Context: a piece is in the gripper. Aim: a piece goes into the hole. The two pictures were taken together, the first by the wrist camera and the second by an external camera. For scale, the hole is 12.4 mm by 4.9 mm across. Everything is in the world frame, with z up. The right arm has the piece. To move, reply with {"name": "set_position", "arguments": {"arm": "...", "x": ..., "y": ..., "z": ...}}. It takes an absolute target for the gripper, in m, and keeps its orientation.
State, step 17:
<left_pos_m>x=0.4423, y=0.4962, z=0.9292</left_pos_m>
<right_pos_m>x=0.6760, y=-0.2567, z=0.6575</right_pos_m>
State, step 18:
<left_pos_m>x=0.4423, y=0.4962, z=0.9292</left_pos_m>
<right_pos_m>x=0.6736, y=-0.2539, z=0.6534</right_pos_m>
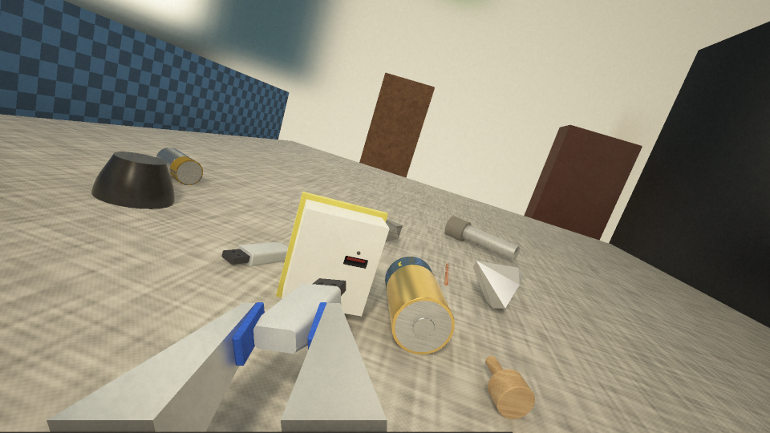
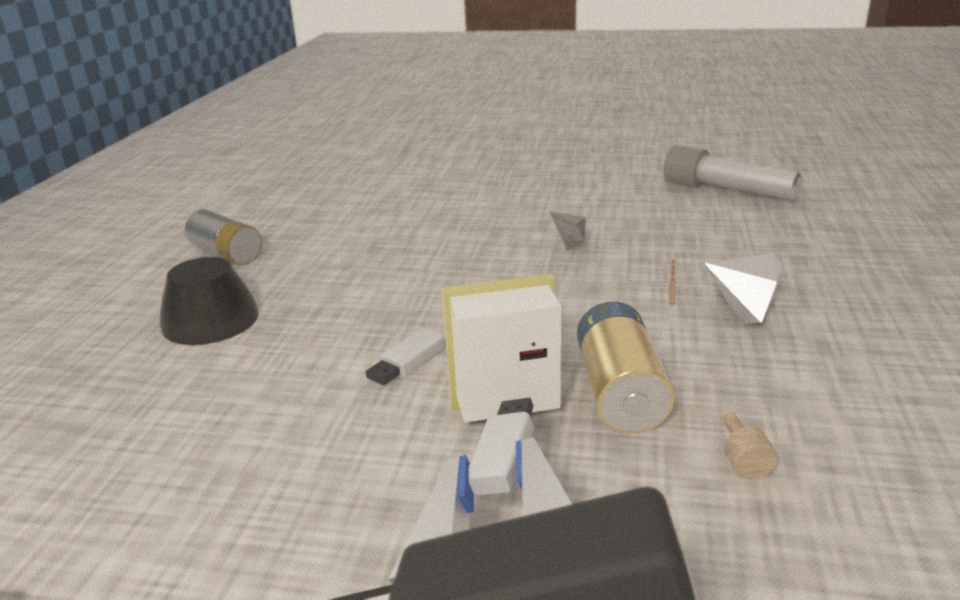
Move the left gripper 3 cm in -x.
{"name": "set_position", "arguments": {"arm": "left", "x": 0.4123, "y": 0.4962, "z": 0.9292}}
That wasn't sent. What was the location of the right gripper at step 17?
x=0.6760, y=-0.2567, z=0.6575
